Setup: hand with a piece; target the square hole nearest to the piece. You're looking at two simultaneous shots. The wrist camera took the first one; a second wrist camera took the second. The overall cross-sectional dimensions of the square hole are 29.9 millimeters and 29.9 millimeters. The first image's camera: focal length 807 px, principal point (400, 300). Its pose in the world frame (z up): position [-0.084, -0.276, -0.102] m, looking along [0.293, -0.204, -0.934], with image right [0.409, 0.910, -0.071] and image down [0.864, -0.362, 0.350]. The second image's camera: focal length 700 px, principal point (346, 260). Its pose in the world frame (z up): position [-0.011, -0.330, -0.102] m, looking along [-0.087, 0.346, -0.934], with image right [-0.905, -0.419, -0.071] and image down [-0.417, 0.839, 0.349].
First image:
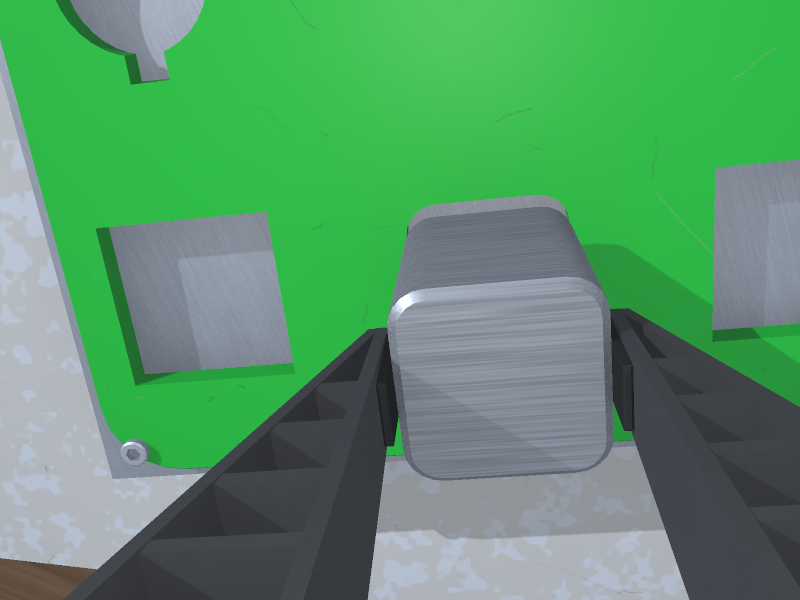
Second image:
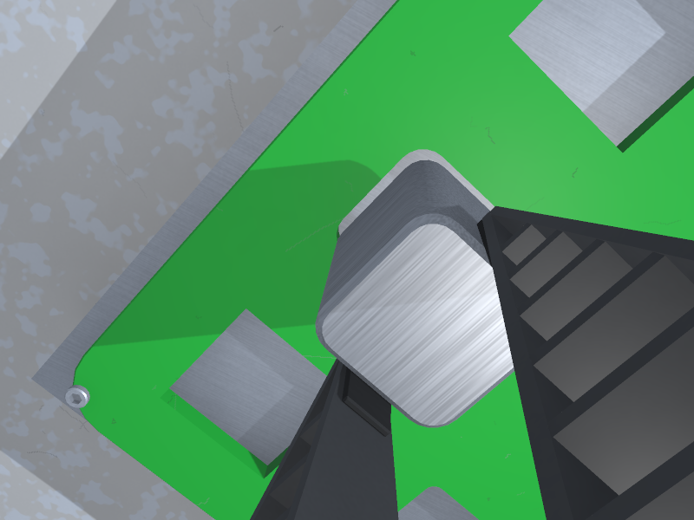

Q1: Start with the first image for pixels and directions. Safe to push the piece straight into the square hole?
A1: Yes. It's lined up and straight, so guide it straight in.
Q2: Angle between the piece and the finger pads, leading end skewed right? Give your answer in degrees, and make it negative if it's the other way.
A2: 0
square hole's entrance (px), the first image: (491, 277)
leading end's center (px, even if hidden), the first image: (492, 289)
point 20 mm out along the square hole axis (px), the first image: (495, 317)
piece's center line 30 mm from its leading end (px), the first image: (499, 359)
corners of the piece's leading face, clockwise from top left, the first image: (409, 224), (564, 209), (571, 351), (425, 362)
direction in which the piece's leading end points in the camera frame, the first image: [0.07, -0.35, 0.93]
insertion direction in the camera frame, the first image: [0.07, -0.35, 0.93]
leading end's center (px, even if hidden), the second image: (425, 246)
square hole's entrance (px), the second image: (423, 235)
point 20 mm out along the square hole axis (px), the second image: (426, 268)
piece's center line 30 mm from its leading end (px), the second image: (430, 306)
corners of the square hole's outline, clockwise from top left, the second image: (422, 137), (522, 233), (423, 324), (325, 237)
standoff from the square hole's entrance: 7.1 mm
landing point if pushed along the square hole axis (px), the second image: (423, 235)
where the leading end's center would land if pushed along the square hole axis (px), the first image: (490, 276)
